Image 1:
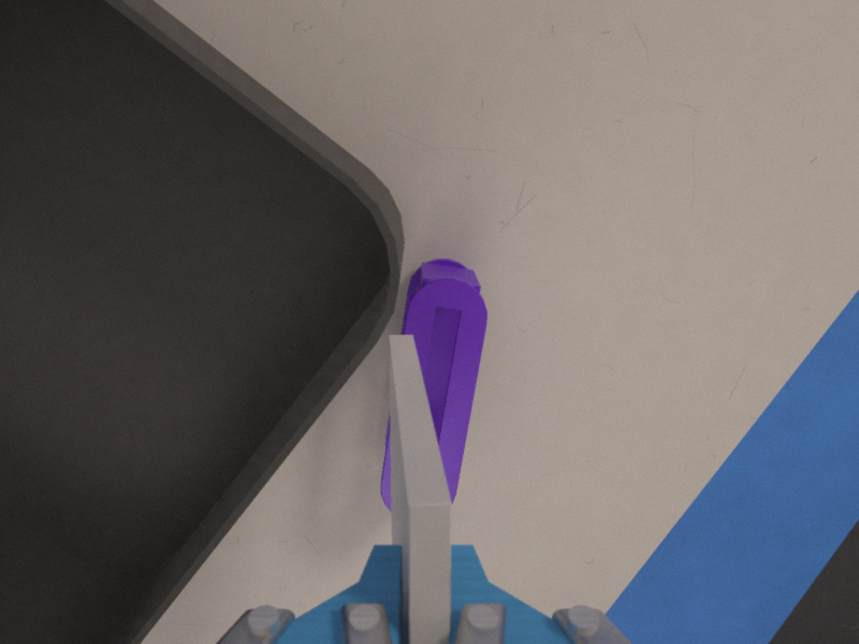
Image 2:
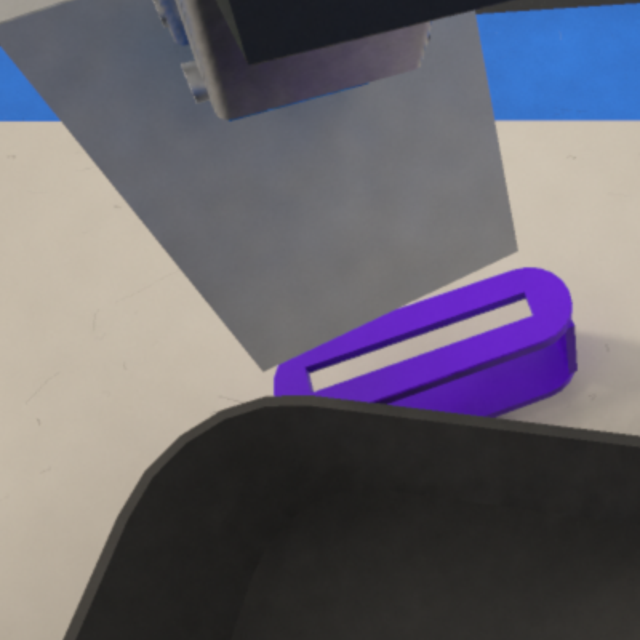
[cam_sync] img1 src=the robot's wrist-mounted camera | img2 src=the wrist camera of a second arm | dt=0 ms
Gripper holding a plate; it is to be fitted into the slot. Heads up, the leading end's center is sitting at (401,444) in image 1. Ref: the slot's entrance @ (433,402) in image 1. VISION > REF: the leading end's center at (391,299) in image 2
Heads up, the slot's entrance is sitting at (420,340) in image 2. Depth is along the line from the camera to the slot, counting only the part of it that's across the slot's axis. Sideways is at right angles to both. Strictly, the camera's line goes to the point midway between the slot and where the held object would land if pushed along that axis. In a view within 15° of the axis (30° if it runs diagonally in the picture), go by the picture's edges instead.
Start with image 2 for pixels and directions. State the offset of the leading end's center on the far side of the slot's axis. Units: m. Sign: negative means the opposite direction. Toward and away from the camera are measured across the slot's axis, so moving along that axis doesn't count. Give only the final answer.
-0.0095

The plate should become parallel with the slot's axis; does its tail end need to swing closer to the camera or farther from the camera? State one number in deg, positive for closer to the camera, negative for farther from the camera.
4

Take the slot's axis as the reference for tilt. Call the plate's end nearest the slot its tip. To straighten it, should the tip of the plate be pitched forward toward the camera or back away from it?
The tip should be pitched back away from the camera.

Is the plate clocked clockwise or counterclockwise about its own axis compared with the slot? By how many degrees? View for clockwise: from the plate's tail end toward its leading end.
Counterclockwise, 9°

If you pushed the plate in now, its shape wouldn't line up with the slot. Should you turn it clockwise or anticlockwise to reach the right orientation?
Turn it clockwise.
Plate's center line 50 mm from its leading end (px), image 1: (414,550)
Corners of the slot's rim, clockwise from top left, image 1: (436,306), (461,310), (430,492), (406,489)
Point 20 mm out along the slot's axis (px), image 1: (434,426)
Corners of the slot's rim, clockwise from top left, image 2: (304,367), (524,291), (534,314), (310,392)
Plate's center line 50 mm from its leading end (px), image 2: (318,135)
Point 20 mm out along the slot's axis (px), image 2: (404,304)
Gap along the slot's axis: 0.0385 m
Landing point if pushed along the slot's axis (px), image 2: (425,372)
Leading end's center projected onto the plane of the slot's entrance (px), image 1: (404,394)
